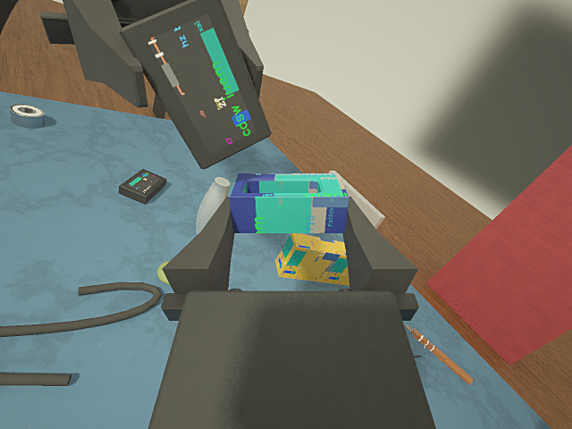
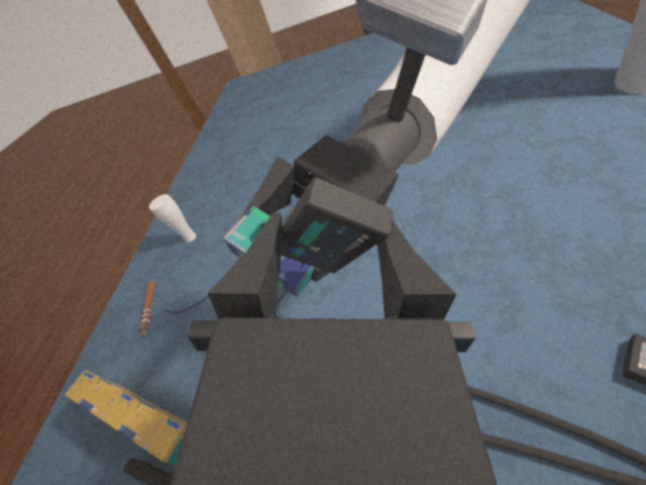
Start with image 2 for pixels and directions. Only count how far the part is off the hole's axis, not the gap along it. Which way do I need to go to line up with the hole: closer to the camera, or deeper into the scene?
Deeper into the scene.

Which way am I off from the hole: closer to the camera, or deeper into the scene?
Closer to the camera.

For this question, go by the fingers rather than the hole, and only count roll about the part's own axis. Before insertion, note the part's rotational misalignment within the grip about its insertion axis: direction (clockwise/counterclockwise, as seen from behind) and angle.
Clockwise, 12°

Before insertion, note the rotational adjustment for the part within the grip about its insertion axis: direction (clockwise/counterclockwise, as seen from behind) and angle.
Counterclockwise, 12°

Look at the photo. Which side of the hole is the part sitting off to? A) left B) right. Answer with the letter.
B

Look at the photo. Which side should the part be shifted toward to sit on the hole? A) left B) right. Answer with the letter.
A

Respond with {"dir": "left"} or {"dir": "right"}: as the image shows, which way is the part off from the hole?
{"dir": "right"}

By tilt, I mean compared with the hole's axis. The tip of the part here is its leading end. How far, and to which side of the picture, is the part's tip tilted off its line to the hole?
19° to the left

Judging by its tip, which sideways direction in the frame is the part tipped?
Left

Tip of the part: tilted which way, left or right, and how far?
19° to the left

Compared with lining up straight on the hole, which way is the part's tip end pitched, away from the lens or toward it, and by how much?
Away from the lens, 7°

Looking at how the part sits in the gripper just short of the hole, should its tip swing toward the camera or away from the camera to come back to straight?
Its tip should swing 7° toward the camera.

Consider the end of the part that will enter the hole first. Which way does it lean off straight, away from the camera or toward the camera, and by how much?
Away from the camera, 7°

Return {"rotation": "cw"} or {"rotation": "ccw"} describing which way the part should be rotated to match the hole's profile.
{"rotation": "cw"}

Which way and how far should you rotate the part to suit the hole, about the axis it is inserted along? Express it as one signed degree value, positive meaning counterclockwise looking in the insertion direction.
-23°

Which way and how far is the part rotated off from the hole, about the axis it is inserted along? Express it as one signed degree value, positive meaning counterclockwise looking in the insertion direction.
+23°
